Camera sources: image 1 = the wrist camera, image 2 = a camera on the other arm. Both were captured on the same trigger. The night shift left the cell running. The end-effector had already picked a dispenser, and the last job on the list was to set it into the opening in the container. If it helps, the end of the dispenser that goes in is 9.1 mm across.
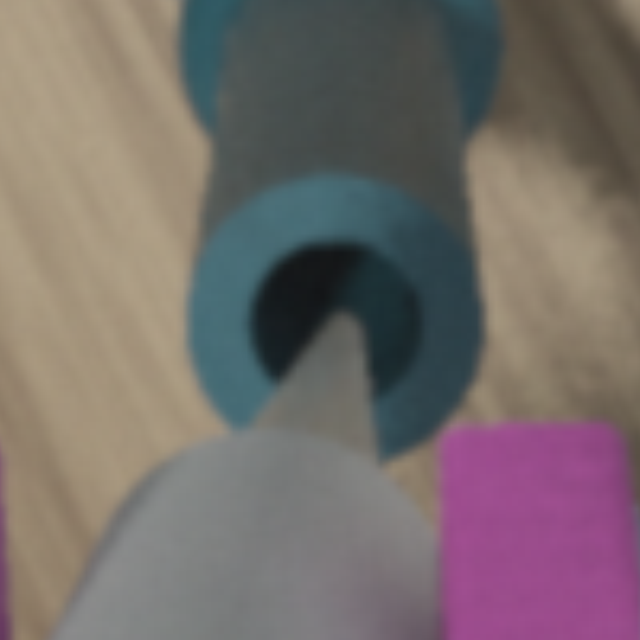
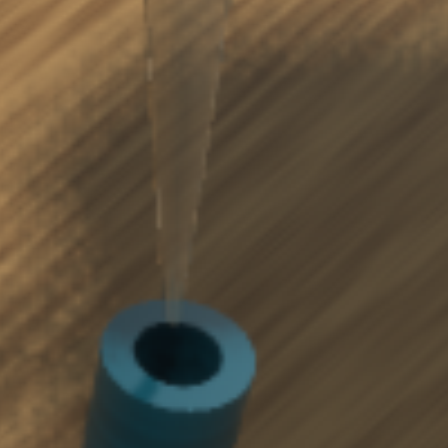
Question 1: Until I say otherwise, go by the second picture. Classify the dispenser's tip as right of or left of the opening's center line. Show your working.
Leading end at (172, 317), opening at (178, 353)
Gap along the axis ≈ 5.3 mm
Pushed straight in, it lands at (164, 352)
Its miss has a component of 13.4 px left
Scale that way ≈ 9.49 px/mm
Offset = 13.4 / 9.49 = 1.4 mm
So: left
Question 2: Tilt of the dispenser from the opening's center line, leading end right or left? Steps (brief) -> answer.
Leading end at (172, 317)
30 mm back along its center line: (181, 113)
If it were straight, that would be at (220, 95)
The difference has a component of 33.4 px left
At about 10.6 px/mm, that's 33.4 / 10.6 = 3.2 mm
Its rear end leans asin(3.2 / 30) = 6° that way, so its leading end points right
So: right
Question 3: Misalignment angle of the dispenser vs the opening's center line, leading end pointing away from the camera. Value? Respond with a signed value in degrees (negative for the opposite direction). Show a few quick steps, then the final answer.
Leading end at (172, 317)
30 mm back along its center line: (181, 113)
If it were straight, that would be at (220, 95)
The difference has a component of 22.1 px towards the camera
At about 6.68 px/mm, that's 22.1 / 6.68 = 3.3 mm
Its rear end leans asin(3.3 / 30) = 6° that way, so its leading end points away from the camera
So: 6
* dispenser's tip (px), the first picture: (343, 332)
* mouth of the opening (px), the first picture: (335, 324)
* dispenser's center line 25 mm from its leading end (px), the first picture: (316, 434)
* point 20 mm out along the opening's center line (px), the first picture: (333, 460)
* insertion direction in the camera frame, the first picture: [0.03, -0.07, 1.00]
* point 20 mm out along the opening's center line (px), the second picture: (208, 215)
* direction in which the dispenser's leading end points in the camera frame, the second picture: [0.08, 0.62, 0.78]
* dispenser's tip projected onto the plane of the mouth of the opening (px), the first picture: (343, 300)
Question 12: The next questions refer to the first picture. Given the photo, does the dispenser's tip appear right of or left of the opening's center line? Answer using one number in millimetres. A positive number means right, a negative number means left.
0.4
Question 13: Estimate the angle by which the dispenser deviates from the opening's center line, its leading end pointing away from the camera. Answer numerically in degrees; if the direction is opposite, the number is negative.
8
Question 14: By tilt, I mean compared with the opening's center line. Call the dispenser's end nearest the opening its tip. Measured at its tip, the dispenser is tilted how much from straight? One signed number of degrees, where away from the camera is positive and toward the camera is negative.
+8°
